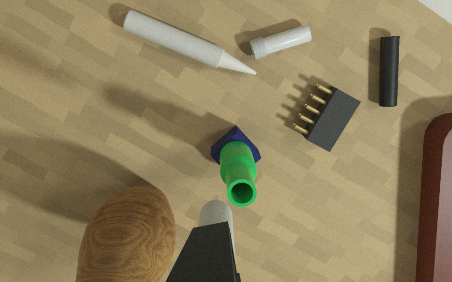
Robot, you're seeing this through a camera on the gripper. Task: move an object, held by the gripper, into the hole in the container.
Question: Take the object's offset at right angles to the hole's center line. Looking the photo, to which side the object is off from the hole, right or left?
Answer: Left
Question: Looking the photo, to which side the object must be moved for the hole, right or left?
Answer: Right
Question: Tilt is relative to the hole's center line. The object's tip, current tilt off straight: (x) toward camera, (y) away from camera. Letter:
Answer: y
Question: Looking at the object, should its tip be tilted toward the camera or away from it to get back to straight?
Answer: toward
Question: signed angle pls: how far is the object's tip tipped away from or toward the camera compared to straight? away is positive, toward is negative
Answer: +6°
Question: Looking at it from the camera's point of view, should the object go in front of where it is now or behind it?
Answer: behind
